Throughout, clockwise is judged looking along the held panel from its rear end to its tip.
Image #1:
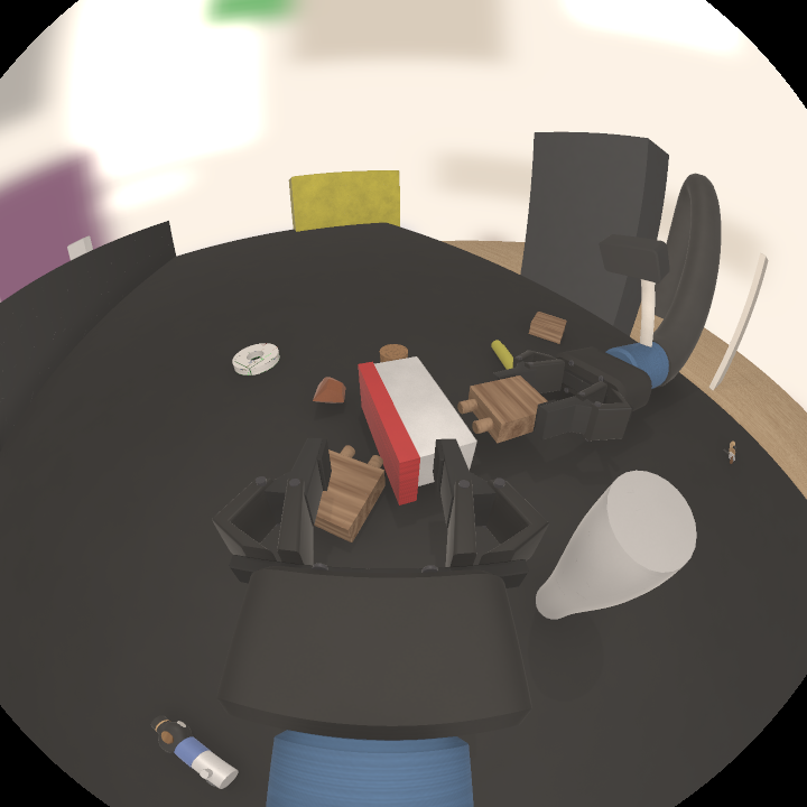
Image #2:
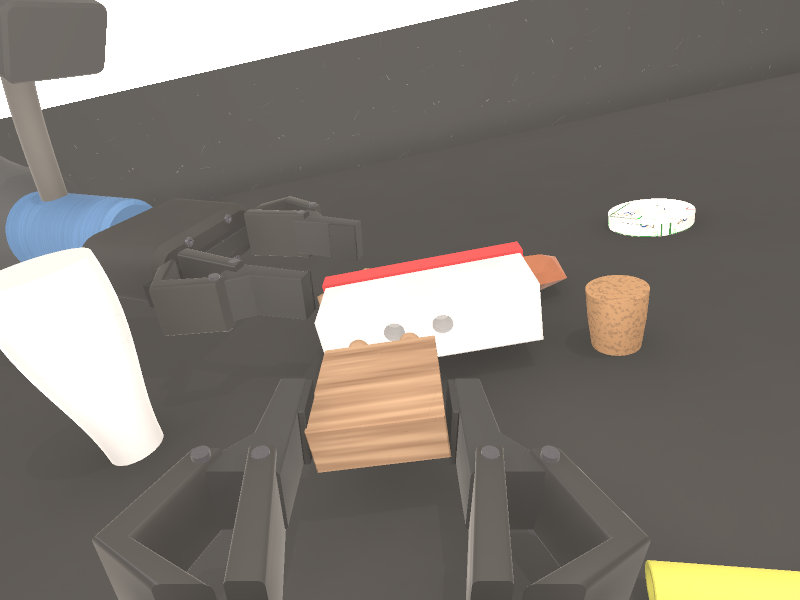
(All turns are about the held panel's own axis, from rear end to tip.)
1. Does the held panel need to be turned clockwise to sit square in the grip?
yes
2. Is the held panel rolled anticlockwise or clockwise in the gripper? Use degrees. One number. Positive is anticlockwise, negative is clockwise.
9
